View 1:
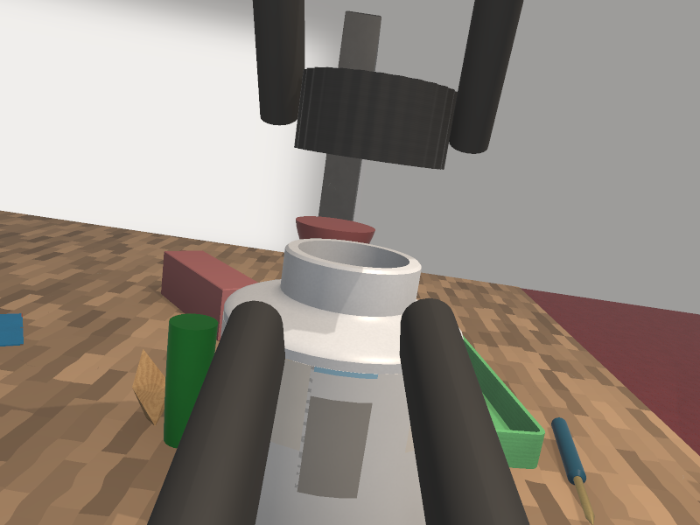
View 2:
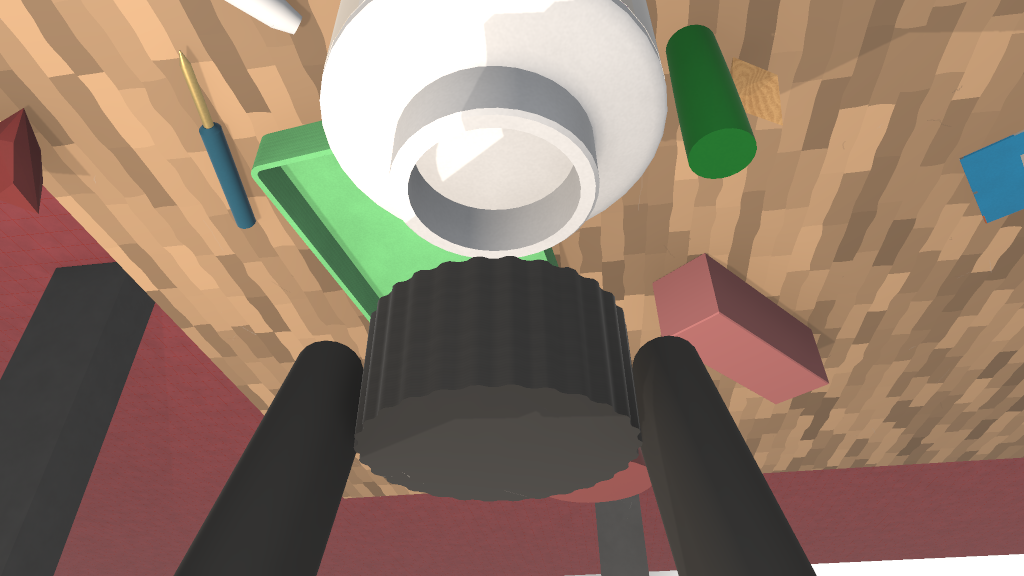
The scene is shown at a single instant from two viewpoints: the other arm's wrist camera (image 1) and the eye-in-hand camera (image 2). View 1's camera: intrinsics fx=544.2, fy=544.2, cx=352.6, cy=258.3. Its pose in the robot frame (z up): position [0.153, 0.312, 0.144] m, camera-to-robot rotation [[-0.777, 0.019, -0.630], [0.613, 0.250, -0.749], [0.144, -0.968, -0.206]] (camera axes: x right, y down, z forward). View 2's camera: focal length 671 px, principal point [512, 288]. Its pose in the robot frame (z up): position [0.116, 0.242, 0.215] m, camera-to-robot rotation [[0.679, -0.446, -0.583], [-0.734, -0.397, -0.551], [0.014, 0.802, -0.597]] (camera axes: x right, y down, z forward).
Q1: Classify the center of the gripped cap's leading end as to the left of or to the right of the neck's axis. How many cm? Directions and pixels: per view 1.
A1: 0.03 cm right
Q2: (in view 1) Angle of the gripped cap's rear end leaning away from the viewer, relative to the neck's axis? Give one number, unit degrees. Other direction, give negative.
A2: 0
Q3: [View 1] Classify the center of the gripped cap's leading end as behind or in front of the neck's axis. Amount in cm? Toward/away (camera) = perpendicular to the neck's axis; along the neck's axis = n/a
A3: 0.81 cm behind
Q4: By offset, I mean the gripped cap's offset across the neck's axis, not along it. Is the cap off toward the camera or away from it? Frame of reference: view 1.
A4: away
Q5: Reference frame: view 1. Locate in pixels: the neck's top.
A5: [354, 253]
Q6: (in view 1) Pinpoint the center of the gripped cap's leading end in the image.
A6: [369, 158]
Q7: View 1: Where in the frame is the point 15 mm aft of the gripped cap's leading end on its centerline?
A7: [375, 114]
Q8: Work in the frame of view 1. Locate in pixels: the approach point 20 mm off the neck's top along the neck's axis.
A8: [362, 196]
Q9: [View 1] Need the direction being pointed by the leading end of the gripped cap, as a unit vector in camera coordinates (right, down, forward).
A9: [-0.14, 0.97, 0.21]
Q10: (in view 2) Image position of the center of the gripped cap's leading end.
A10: [498, 336]
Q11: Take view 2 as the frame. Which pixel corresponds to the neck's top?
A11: [494, 195]
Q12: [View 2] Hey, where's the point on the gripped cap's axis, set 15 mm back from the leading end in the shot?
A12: [498, 401]
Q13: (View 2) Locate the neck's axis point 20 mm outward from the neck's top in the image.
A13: [494, 264]
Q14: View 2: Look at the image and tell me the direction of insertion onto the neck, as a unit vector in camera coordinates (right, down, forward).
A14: [-0.01, -0.80, 0.60]
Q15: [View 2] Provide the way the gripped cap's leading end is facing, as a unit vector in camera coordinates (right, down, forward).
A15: [-0.01, -0.80, 0.60]
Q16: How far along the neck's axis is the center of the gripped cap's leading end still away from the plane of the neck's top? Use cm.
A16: 3.28 cm
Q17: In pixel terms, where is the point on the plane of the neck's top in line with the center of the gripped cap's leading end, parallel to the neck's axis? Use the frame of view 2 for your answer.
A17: [498, 219]
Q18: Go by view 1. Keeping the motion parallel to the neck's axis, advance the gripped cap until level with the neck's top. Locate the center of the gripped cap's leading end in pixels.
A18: [355, 249]
